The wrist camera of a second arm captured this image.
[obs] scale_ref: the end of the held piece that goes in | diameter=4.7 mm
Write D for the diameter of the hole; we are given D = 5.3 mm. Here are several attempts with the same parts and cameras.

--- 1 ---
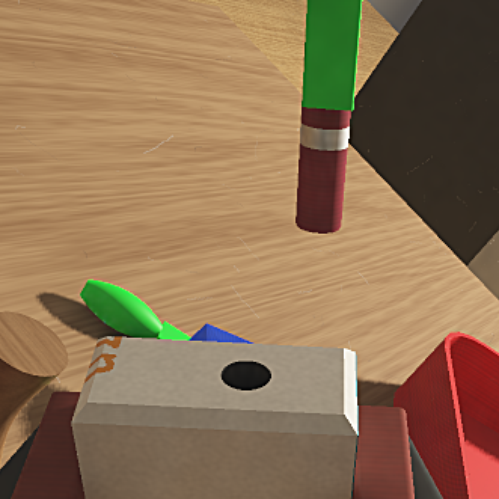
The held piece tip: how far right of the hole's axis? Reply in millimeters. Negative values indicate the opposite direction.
7.1
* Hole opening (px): (246, 375)
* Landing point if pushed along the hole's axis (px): (313, 330)

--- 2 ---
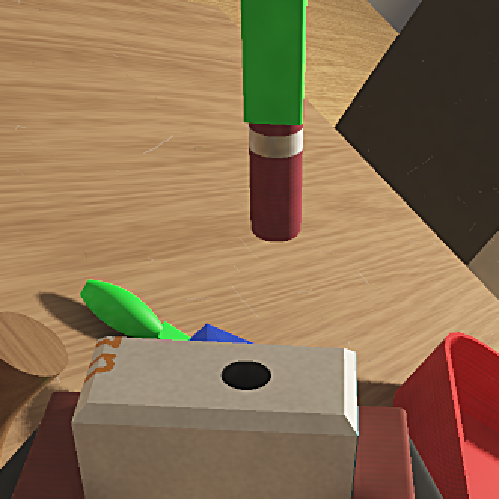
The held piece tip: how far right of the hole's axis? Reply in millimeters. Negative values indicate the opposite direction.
2.9
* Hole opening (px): (246, 375)
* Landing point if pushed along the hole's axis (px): (273, 369)

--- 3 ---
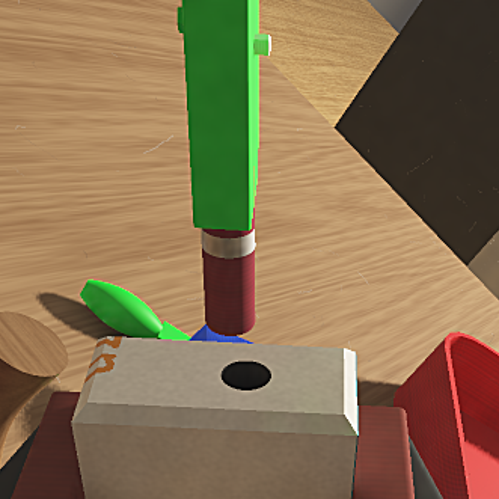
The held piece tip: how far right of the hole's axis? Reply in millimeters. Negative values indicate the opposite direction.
-1.5
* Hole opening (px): (246, 375)
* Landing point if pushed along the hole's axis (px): (232, 398)

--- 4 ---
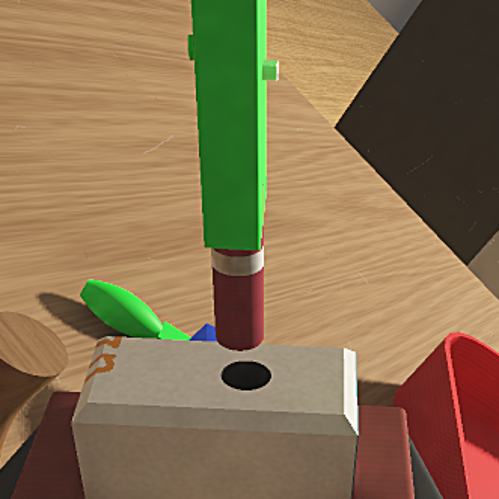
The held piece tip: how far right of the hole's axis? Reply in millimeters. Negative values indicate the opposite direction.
-0.6
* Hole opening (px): (246, 375)
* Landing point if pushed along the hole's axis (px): (240, 395)

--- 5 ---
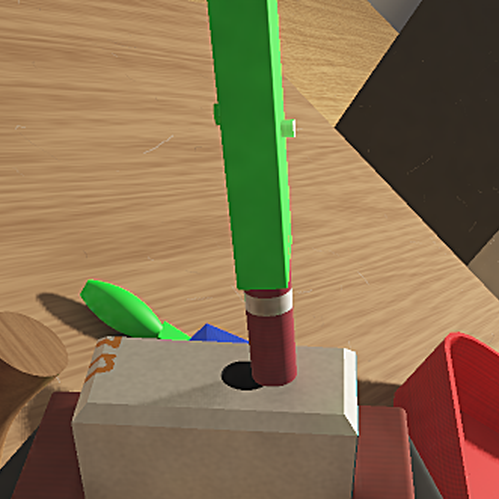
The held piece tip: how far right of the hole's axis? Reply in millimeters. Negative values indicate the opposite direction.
3.0
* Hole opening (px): (246, 375)
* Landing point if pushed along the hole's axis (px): (274, 379)

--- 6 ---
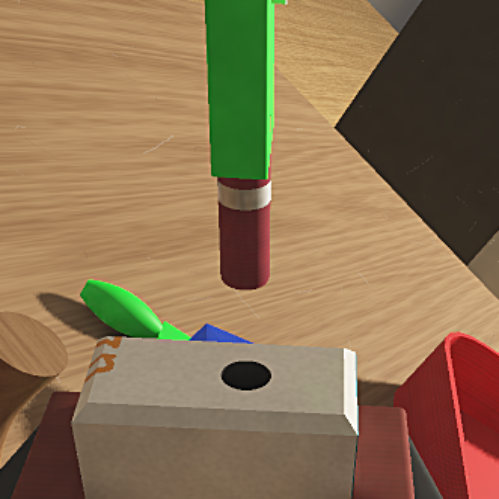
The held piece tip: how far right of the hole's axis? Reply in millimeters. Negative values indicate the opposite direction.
0.0
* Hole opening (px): (246, 375)
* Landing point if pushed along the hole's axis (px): (246, 375)

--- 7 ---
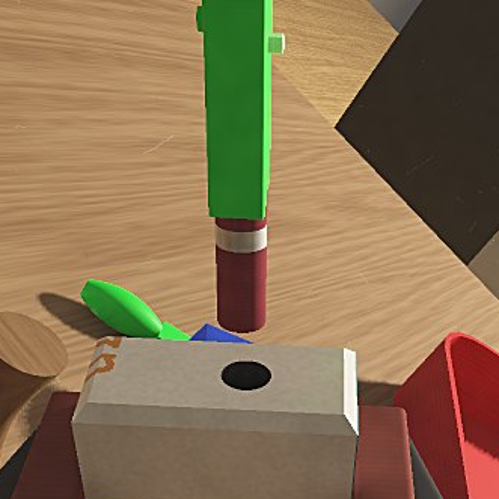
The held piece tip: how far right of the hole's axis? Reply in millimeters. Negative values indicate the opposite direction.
-0.4
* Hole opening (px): (246, 375)
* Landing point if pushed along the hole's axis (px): (242, 388)

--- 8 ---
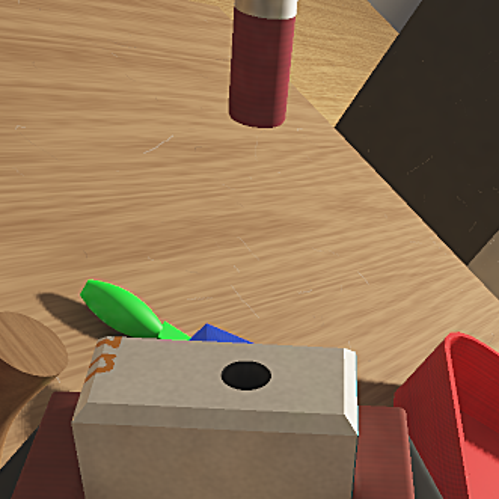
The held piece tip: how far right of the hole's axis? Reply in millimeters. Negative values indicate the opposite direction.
1.1
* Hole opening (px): (246, 375)
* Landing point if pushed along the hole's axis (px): (256, 389)
